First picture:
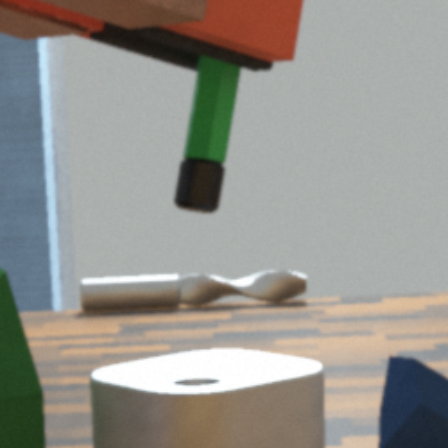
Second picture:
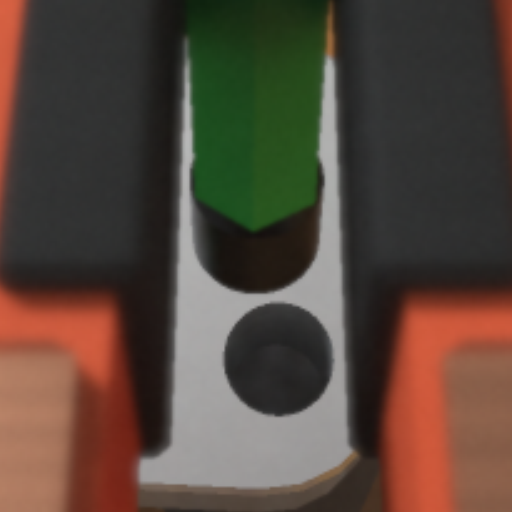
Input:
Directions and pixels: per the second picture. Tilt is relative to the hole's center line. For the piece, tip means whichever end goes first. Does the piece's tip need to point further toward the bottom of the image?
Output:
No
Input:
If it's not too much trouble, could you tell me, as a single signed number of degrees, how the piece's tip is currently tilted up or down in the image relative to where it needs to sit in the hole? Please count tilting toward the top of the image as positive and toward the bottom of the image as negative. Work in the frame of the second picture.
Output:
-15°
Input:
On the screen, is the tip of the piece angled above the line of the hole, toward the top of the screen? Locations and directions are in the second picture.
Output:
No
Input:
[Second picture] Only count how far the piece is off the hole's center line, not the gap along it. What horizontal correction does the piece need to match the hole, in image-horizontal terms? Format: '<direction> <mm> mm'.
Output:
right 2 mm
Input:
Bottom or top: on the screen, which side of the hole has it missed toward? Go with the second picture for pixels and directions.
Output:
top
